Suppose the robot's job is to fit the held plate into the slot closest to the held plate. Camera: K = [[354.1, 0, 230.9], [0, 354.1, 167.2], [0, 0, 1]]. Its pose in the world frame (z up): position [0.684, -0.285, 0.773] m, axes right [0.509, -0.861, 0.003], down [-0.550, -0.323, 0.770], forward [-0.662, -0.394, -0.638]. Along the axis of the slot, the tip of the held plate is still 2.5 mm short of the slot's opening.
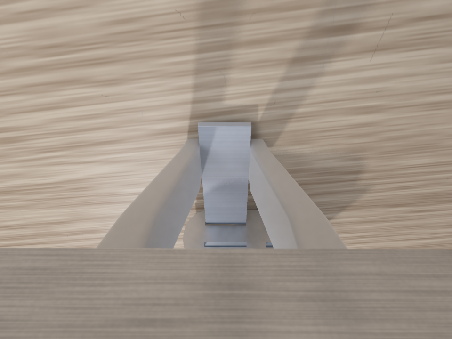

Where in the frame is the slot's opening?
[225, 222]

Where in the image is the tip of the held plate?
[225, 220]

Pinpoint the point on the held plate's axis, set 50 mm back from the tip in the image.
[225, 164]

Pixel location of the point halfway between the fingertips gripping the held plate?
[225, 159]

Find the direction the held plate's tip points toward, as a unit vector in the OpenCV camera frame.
[0.00, 0.71, 0.71]

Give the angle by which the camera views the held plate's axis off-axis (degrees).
37°

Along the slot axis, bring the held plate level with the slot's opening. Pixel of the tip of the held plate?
[225, 222]

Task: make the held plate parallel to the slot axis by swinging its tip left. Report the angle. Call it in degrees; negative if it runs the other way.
0

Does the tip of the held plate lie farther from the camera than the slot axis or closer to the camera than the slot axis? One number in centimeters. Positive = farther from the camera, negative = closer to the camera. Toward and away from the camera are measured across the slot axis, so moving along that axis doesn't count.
0.01

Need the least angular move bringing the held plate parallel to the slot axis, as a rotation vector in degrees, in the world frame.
[3, -5, 0]

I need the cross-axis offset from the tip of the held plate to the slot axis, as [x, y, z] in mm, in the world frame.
[0.0, 0.1, 0.1]

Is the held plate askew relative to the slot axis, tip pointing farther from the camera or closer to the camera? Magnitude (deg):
closer, 5°

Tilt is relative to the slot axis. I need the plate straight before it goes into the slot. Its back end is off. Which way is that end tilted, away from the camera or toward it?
Away from the camera.

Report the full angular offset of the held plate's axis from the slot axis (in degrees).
6°
